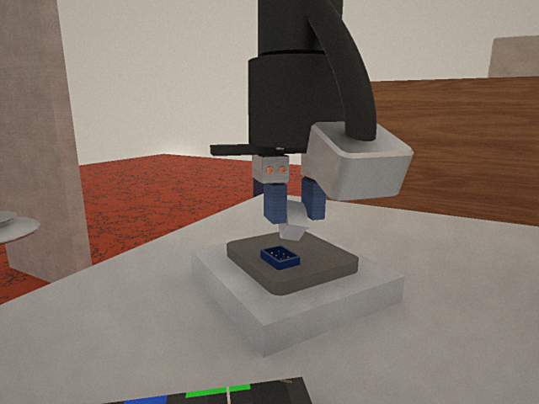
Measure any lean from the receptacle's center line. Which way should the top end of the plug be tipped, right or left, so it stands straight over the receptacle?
It should be tipped left.
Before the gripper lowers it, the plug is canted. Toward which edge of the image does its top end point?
Right
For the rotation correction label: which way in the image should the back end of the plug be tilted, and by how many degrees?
Left, 20°
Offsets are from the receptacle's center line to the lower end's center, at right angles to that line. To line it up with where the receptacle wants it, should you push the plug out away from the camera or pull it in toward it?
Pull in
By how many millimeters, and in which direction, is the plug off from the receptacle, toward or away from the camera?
6.2 mm away from the camera
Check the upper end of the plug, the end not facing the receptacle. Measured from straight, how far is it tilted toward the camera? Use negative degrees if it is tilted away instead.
29°
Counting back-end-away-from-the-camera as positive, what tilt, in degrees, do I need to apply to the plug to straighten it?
29 degrees
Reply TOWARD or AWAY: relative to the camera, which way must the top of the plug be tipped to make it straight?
AWAY
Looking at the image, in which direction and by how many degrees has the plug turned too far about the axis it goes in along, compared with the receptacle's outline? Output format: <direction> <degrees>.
clockwise 21
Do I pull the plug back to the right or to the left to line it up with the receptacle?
left
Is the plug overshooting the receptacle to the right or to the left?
right
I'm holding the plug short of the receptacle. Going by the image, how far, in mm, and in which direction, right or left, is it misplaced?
5.4 mm, right
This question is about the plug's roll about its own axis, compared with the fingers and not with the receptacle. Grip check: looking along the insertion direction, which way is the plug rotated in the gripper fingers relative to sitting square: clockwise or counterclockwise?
Clockwise
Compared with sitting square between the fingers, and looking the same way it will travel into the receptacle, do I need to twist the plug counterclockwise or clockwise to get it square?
counterclockwise
